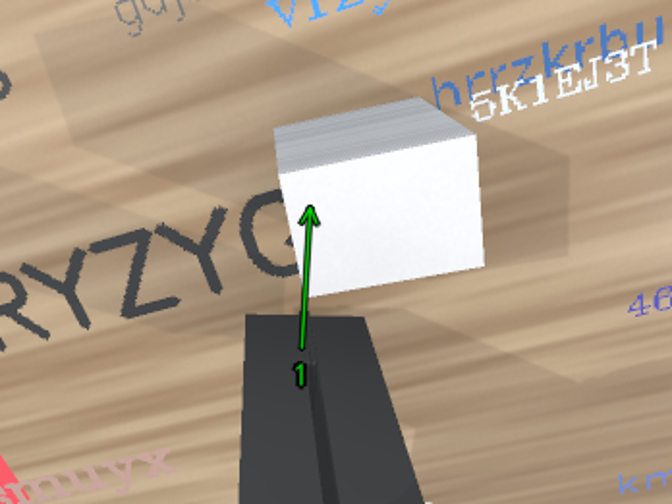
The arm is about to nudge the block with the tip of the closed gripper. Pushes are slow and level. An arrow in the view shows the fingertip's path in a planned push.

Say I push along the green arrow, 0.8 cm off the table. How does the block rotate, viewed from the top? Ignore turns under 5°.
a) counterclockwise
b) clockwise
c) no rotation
b
